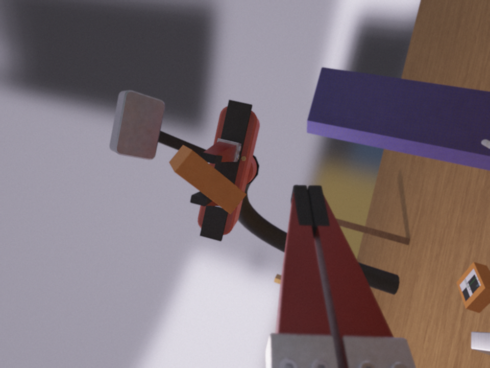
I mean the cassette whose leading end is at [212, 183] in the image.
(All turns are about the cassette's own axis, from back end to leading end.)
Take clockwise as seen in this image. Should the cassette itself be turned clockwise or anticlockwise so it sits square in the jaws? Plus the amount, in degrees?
27° anticlockwise
